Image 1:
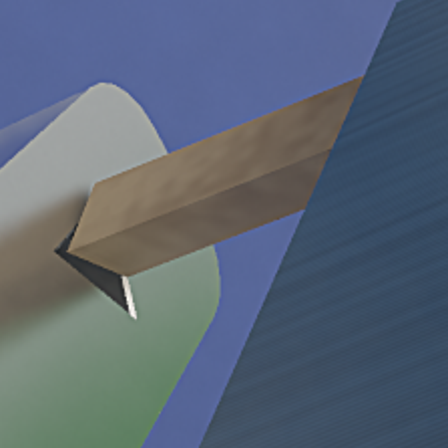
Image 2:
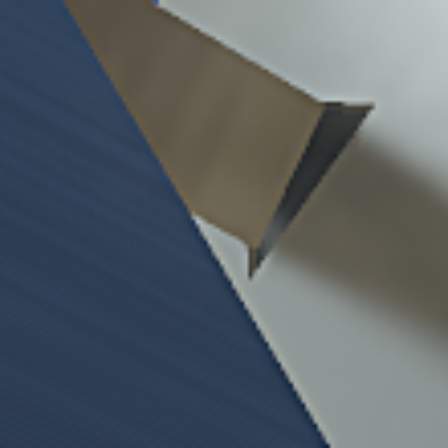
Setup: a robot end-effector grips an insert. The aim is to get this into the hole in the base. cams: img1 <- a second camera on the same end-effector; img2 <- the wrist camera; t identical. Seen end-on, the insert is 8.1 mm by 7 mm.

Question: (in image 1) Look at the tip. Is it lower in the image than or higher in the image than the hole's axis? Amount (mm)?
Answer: 1 mm higher
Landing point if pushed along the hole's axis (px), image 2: (269, 164)
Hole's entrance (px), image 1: (100, 252)
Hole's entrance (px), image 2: (285, 158)
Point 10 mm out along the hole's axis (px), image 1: (206, 205)
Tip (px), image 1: (97, 237)
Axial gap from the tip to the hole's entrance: 0 mm
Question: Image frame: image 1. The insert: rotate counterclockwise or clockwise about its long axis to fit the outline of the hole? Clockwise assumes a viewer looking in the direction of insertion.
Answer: Clockwise
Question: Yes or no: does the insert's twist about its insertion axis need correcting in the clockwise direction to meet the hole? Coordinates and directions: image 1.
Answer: Yes
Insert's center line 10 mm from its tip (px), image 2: (121, 79)
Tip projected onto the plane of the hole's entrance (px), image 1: (94, 238)
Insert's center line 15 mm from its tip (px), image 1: (258, 173)
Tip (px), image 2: (265, 162)
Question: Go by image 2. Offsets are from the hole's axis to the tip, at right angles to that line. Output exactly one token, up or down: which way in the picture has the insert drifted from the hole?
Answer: down
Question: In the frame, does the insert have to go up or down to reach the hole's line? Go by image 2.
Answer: It has to go up in the frame.
